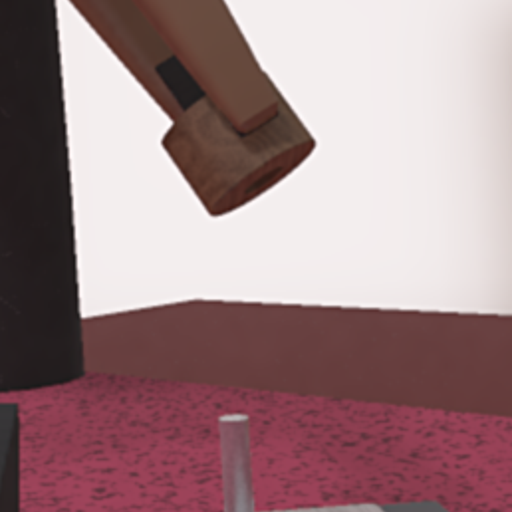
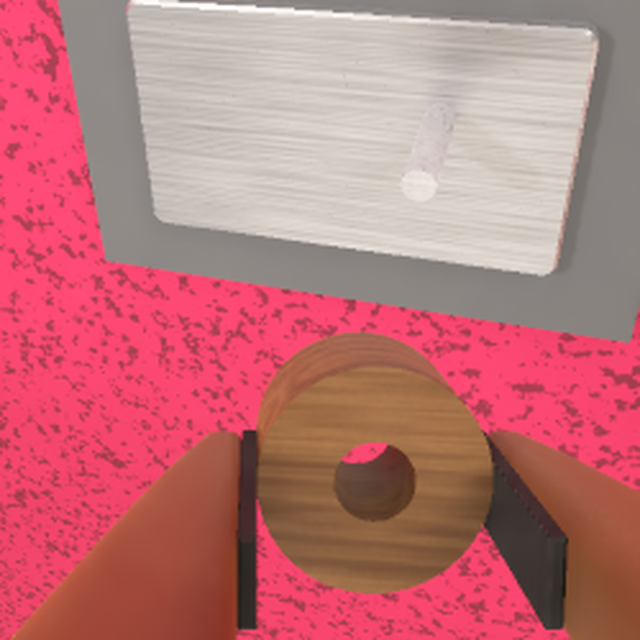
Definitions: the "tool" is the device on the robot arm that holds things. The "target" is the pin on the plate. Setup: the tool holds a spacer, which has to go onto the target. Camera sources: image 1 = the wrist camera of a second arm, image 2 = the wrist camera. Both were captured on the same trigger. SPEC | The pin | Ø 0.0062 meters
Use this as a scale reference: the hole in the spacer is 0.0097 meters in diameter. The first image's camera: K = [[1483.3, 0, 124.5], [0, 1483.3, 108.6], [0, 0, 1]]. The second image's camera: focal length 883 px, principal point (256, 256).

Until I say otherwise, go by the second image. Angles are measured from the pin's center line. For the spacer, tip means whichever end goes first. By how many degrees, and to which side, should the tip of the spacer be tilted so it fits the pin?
11° to the right
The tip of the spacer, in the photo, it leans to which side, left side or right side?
left
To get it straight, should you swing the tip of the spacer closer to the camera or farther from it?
closer
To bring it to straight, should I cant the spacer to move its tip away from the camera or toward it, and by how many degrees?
Tip toward the camera, 32°
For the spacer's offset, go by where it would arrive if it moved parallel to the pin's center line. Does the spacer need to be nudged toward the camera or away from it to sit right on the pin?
Toward it
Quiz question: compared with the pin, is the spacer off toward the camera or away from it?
Away from it
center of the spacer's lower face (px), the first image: (263, 179)
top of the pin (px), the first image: (233, 417)
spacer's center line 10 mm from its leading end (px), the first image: (237, 142)
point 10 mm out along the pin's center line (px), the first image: (230, 370)
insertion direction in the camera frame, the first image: [0.06, 1.00, -0.02]
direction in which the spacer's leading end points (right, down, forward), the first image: [0.54, 0.79, -0.27]
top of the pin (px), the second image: (418, 185)
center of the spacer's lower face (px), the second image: (356, 429)
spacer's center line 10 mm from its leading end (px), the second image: (365, 455)
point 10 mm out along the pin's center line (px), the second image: (408, 216)
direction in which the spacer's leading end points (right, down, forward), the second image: [0.00, -0.13, 0.99]
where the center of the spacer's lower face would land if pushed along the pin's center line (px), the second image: (416, 231)
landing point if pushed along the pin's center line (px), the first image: (278, 414)
